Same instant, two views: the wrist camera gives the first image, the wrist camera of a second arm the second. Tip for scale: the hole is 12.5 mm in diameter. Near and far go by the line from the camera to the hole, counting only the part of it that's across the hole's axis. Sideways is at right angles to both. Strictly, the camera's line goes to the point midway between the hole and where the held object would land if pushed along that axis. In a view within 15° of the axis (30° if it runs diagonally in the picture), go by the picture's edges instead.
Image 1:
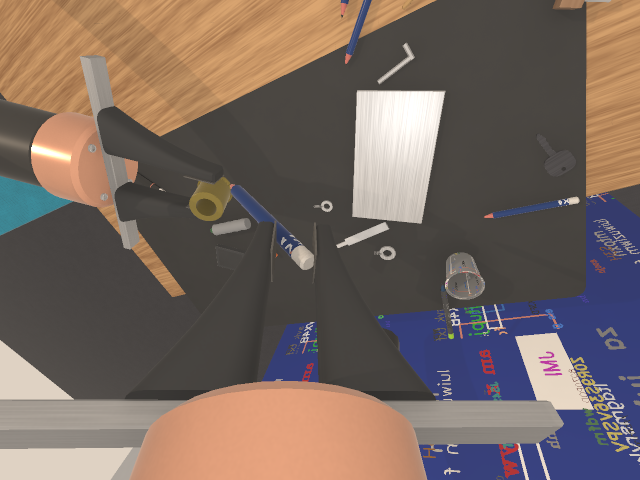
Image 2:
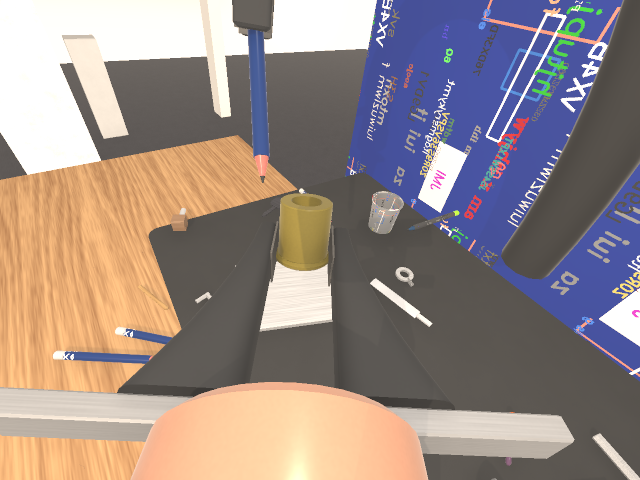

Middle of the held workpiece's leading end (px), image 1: [230, 184]
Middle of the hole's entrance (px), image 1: [206, 207]
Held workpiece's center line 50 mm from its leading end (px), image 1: [265, 219]
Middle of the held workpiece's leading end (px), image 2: [262, 182]
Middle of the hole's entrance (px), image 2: [306, 201]
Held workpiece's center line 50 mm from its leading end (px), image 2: [257, 71]
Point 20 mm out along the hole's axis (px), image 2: [311, 148]
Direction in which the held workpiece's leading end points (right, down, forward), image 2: [0.06, 1.00, -0.07]
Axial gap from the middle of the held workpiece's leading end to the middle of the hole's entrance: 2 mm
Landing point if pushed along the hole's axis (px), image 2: [262, 186]
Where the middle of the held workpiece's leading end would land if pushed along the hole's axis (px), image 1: [230, 182]
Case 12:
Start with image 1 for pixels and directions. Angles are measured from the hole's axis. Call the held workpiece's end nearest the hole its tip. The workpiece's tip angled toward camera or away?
away
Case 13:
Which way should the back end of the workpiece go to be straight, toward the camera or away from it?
Away from the camera, by 20°.
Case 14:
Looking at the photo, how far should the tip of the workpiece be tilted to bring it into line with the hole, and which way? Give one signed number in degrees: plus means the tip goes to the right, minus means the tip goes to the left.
24°
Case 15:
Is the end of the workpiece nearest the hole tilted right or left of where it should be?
left
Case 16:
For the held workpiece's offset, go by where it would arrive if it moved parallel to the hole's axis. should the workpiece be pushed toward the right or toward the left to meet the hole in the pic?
toward the left
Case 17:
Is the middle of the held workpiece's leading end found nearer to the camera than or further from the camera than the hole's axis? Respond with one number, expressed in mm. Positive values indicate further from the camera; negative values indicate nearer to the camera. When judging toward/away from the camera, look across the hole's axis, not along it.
-24
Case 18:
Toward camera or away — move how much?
24 mm away from the camera.
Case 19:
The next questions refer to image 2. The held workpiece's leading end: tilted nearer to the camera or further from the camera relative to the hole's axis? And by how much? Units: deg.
Nearer, 30 degrees
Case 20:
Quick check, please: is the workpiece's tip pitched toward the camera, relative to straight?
Yes
